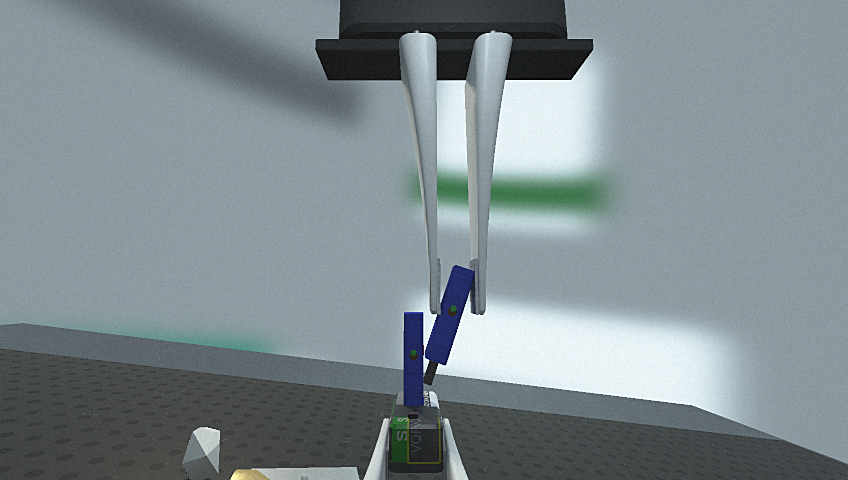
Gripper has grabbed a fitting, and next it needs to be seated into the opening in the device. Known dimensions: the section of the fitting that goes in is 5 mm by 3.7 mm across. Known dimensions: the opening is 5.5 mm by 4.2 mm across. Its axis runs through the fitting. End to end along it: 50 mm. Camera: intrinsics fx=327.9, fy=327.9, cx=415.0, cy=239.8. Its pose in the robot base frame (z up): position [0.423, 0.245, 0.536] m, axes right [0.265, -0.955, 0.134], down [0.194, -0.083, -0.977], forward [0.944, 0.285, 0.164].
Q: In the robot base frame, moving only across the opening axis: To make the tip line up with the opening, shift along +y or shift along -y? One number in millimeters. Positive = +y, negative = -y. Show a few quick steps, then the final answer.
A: Move right ≈ -5.7 mm, along [0.25, -0.96, 0.13]
Move to the far side ≈ -2.7 mm, along [0.97, 0.25, 0.01]
y: -5.7 × -0.96 + -2.7 × 0.25 = 4.8 mm
So: +4.8
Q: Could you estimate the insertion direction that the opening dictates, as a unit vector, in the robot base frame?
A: [0.04, -0.13, -0.99]
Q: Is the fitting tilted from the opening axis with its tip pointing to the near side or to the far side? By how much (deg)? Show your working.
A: If it were straight, the fitting would be seen about 76° from end-on
It's seen about 76° from end-on
Its rear end leans 76 - 76 = 0°
So: 0 deg
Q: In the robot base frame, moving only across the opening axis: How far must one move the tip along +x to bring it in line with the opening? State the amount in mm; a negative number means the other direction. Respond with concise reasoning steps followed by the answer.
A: Move right ≈ -5.7 mm, along [0.25, -0.96, 0.13]
Move to the far side ≈ -2.7 mm, along [0.97, 0.25, 0.01]
x: -5.7 × 0.25 + -2.7 × 0.97 = -4.0 mm
So: -4.0
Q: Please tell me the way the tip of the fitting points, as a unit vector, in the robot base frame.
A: [-0.03, 0.20, -0.98]
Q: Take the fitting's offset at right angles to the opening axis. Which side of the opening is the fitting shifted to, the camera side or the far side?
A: The far side, 2.7 mm.
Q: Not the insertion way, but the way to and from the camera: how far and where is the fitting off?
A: 2.7 mm too far from the camera
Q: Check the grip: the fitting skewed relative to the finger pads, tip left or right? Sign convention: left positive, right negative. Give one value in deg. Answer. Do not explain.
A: +19
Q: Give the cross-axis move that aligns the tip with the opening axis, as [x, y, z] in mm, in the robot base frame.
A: [-4.0, 4.8, -0.8]
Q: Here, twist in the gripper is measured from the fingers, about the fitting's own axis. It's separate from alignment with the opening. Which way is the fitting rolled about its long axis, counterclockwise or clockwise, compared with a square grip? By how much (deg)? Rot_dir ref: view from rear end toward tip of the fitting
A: Hard to tell from this view: somewhere between 34 deg clockwise and 5 deg counterclockwise. A closer look or another angle would help.
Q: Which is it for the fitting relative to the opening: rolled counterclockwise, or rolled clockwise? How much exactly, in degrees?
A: Unclear from this view: somewhere between 18 deg clockwise and 21 deg counterclockwise. A closer look or another angle would help.
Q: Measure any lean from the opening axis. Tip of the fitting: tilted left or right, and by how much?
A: Left by 19°
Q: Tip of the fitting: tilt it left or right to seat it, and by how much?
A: Right by 19°
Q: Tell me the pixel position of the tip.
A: (427, 382)
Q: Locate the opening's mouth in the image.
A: (413, 416)
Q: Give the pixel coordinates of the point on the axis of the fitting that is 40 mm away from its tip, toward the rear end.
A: (457, 290)
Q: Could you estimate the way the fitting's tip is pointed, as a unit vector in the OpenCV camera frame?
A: [-0.33, 0.94, -0.13]
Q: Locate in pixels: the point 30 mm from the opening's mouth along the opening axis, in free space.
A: (413, 338)
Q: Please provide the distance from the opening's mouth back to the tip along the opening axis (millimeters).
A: 12.0 mm
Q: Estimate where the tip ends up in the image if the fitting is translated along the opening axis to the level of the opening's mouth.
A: (427, 414)
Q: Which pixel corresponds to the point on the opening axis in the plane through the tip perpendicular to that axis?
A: (413, 384)
